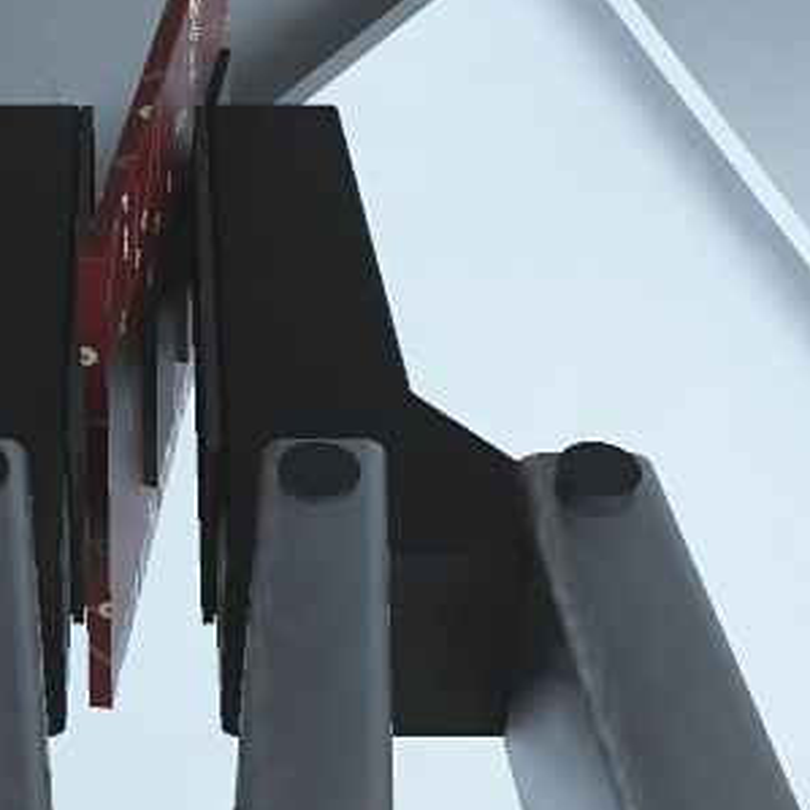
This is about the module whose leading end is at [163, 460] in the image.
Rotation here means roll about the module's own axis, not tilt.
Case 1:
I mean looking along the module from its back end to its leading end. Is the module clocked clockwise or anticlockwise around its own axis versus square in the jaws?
clockwise
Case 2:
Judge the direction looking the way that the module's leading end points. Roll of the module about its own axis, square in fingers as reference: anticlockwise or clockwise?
clockwise
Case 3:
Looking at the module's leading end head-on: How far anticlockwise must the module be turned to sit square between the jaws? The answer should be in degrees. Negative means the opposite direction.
-10
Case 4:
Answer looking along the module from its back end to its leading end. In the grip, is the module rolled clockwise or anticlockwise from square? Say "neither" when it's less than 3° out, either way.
clockwise
